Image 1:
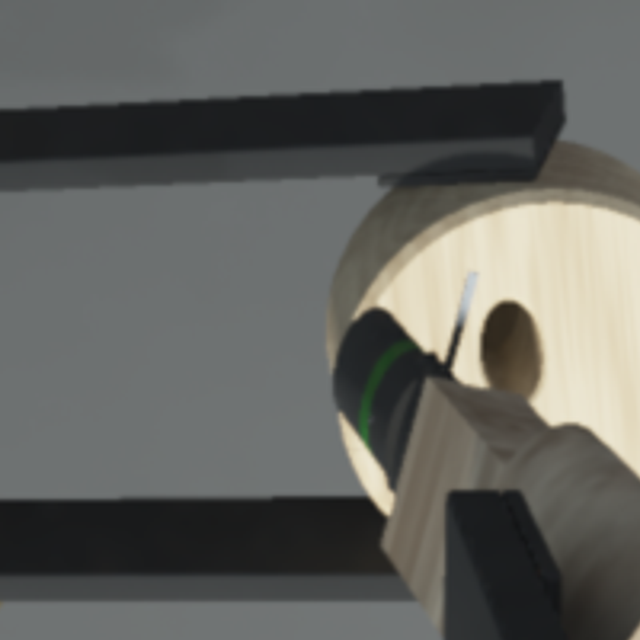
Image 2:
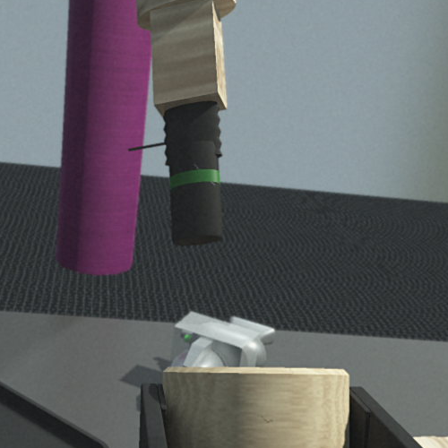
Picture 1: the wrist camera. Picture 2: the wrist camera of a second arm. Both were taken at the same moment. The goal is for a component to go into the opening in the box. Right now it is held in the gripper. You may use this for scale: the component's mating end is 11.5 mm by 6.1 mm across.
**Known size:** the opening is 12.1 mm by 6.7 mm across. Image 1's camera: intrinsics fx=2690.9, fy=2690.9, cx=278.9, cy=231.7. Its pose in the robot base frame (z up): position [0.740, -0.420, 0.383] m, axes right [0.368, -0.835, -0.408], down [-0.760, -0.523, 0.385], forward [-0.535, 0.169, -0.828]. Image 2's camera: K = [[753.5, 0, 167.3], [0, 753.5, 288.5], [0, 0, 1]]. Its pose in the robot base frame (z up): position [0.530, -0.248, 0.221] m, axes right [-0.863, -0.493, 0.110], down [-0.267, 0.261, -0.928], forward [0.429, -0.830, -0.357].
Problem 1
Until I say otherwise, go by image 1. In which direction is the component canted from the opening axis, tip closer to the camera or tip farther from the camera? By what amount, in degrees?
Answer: 1 degree farther
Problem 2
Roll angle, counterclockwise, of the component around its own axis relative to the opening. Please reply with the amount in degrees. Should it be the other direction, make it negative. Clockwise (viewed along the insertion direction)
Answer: -22
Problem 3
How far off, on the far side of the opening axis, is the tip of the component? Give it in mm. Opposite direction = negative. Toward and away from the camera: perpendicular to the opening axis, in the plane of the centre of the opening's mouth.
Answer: -14.4
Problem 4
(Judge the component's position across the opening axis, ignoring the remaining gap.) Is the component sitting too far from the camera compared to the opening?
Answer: No
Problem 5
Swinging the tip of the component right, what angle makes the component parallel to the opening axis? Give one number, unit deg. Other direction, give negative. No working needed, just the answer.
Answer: +9
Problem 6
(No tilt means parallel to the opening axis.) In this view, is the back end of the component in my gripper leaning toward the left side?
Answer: No
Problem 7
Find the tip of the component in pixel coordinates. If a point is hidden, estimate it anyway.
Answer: [364, 361]
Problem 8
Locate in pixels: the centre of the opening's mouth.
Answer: [512, 353]
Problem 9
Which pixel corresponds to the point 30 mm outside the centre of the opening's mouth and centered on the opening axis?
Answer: [554, 462]
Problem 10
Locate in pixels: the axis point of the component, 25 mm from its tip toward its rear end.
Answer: [429, 443]
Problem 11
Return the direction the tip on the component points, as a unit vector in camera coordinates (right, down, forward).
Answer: [-0.19, -0.23, 0.95]
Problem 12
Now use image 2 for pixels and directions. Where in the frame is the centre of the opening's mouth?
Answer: [237, 368]
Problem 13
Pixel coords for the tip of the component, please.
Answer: [197, 240]
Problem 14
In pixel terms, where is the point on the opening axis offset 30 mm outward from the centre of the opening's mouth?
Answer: [237, 242]
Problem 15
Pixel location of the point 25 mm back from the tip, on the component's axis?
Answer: [192, 135]
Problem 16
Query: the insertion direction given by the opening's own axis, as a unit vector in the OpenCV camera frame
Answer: [-0.02, 0.99, -0.11]
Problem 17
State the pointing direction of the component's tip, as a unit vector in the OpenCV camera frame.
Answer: [0.04, 0.97, -0.26]
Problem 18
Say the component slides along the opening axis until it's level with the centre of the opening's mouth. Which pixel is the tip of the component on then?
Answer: [196, 366]
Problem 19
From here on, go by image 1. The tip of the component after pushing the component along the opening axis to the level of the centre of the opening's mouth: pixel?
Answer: [343, 271]
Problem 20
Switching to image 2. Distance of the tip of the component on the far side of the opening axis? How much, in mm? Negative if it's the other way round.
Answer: -18.1
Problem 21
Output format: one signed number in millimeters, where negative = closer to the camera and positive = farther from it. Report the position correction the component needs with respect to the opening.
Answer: 18.1
